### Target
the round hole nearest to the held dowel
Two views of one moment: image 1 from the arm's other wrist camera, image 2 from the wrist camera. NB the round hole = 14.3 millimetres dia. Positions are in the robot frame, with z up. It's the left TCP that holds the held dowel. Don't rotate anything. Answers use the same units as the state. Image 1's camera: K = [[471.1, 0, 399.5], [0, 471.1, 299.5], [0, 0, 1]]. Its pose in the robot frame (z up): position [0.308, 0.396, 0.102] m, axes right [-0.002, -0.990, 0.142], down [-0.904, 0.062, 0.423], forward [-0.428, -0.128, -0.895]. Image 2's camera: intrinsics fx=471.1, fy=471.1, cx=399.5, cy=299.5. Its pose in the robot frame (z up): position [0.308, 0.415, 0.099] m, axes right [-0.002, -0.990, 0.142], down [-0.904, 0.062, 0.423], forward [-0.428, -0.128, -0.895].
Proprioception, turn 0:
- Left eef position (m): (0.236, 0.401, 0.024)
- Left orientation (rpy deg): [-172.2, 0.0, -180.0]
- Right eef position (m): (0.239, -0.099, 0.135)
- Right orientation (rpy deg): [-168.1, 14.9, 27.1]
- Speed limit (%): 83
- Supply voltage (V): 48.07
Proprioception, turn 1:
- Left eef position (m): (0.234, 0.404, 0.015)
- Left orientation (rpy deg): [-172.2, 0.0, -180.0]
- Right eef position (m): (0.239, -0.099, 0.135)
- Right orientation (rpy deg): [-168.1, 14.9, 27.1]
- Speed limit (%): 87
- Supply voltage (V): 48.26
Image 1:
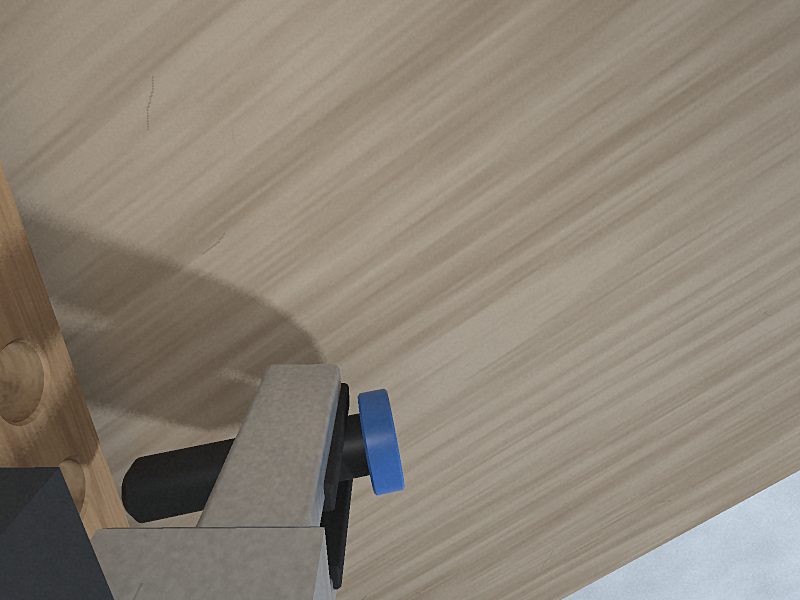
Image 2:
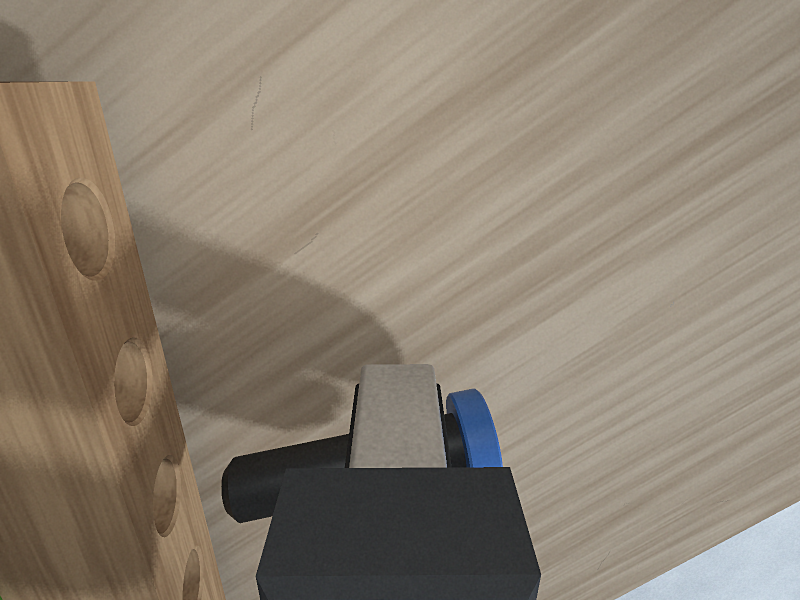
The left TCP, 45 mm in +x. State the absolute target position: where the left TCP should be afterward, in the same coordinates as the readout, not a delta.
(0.279, 0.404, 0.015)

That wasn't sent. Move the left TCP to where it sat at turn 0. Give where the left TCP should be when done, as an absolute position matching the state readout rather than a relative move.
(0.236, 0.401, 0.024)
